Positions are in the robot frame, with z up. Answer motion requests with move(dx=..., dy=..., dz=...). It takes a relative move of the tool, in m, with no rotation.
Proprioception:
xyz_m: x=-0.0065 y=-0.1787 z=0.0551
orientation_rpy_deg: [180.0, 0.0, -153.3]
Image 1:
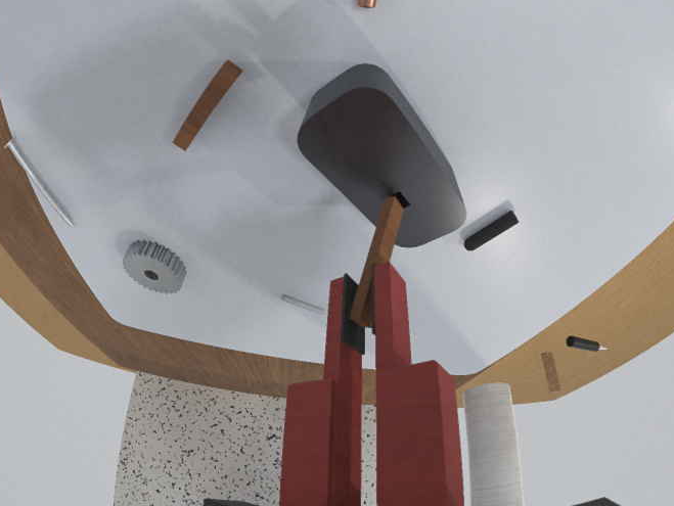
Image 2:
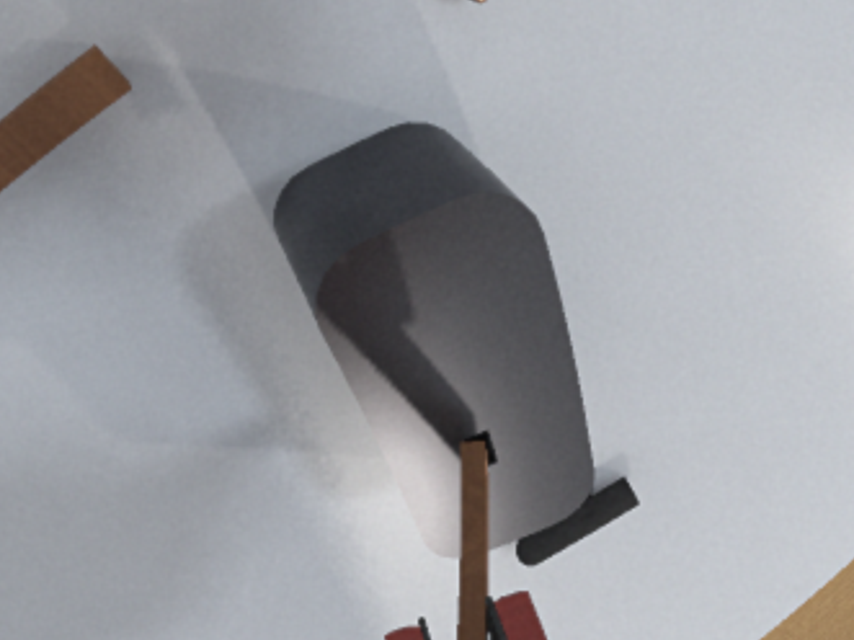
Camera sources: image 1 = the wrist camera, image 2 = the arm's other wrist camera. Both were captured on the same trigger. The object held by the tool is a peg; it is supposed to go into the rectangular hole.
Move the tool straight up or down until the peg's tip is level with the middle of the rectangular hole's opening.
move(dx=0.0000, dy=0.0000, dz=-0.0020)
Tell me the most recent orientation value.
[180.0, 0.0, -153.3]
